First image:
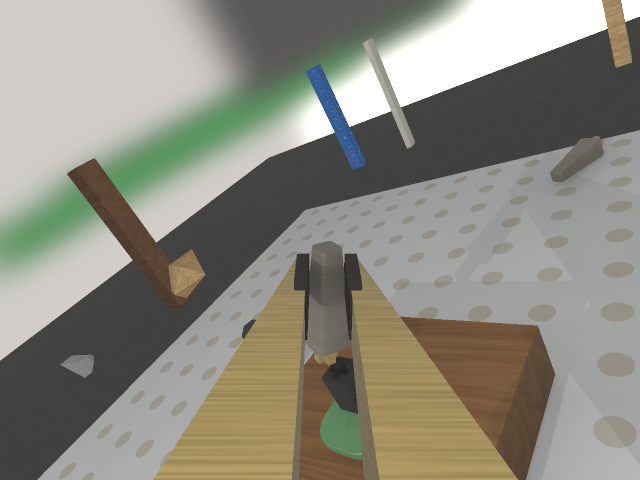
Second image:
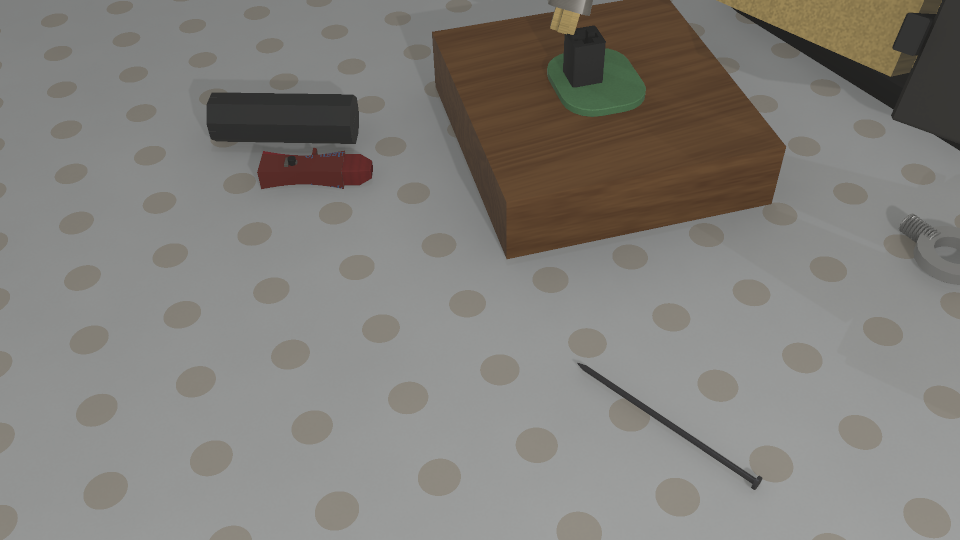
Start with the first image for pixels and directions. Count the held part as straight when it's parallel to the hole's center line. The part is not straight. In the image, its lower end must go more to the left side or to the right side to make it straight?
right
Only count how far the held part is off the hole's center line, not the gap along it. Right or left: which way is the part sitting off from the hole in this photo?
left
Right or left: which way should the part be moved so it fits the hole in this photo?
right
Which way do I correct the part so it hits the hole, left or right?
right
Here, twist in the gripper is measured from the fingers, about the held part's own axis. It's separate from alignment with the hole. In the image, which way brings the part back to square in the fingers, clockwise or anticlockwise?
clockwise
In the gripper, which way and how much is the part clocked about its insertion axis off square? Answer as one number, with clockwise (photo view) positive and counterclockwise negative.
-31.3°
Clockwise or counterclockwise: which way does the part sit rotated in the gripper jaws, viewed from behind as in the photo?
Counterclockwise
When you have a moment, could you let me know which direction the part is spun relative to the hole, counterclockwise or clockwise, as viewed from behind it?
Clockwise
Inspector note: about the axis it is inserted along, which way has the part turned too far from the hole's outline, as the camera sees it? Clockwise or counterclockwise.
clockwise
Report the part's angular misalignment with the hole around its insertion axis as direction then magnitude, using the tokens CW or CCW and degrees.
CW 20.5
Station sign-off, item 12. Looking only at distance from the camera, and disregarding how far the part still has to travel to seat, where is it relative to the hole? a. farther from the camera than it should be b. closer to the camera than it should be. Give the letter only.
a
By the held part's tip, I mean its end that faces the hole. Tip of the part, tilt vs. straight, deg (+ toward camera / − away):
-9.9°
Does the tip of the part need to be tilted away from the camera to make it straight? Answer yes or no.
no
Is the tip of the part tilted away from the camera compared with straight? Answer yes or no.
yes
